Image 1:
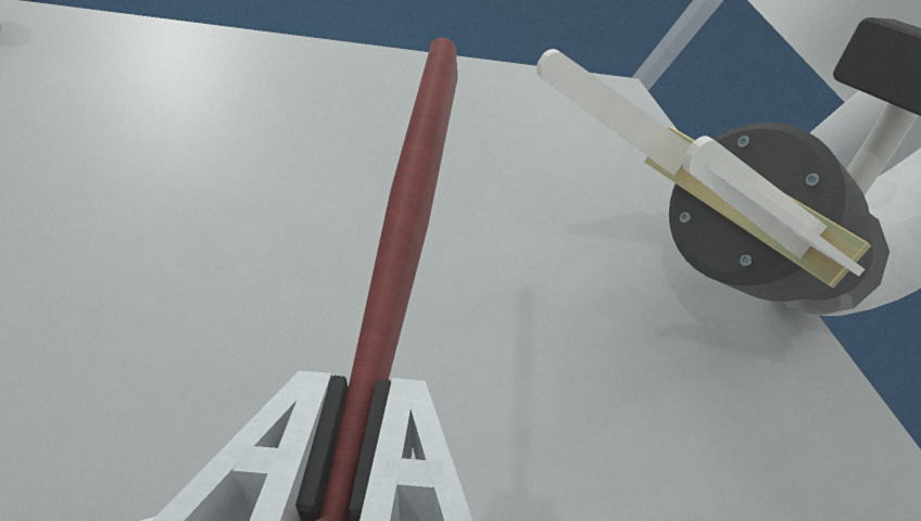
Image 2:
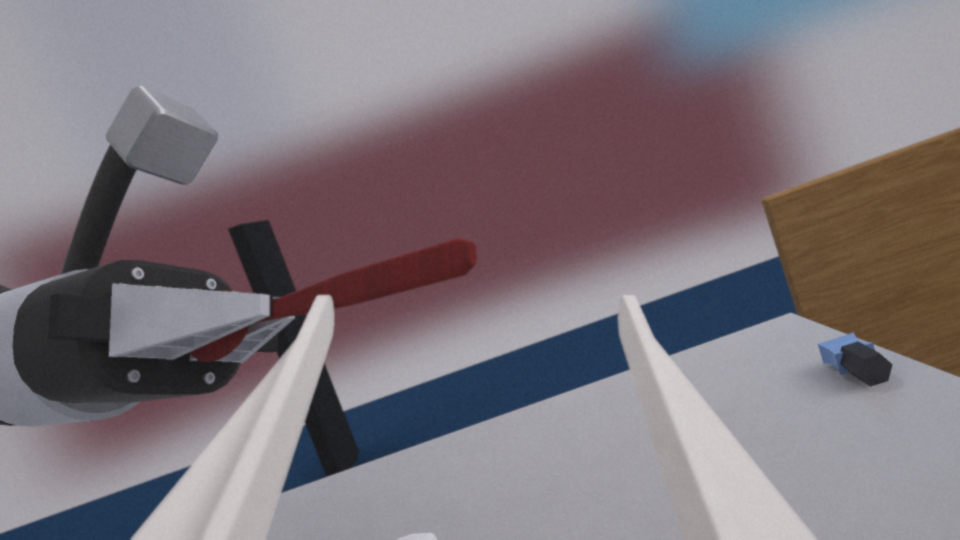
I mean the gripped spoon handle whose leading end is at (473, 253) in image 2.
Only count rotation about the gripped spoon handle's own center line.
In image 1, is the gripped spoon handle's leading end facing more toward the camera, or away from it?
away
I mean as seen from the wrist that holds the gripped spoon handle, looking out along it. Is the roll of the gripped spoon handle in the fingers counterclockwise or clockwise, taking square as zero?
counterclockwise
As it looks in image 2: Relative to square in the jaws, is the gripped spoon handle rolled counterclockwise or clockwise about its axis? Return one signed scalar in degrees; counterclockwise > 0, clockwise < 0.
-5
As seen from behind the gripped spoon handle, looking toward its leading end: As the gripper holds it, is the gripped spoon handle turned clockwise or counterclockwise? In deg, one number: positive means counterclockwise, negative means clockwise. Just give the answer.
5
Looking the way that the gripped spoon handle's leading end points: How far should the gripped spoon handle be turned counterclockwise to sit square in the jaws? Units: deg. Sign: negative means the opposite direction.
-5
